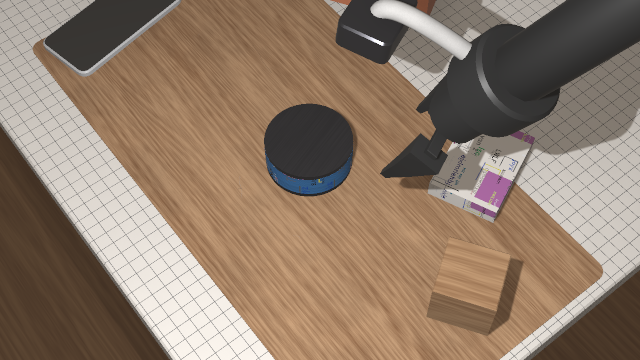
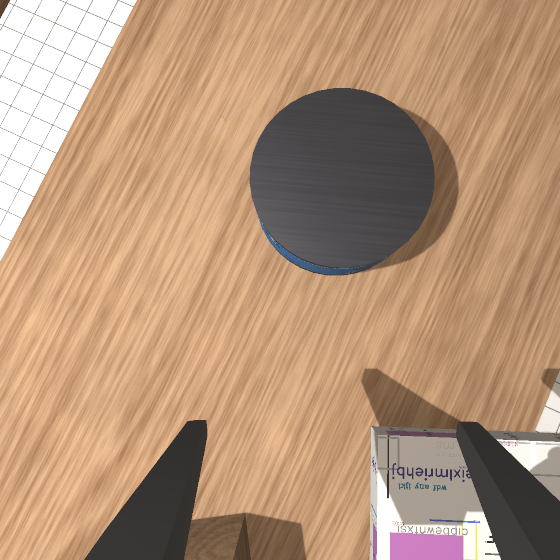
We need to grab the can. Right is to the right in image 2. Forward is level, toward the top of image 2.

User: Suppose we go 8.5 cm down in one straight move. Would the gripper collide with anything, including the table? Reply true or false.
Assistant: false
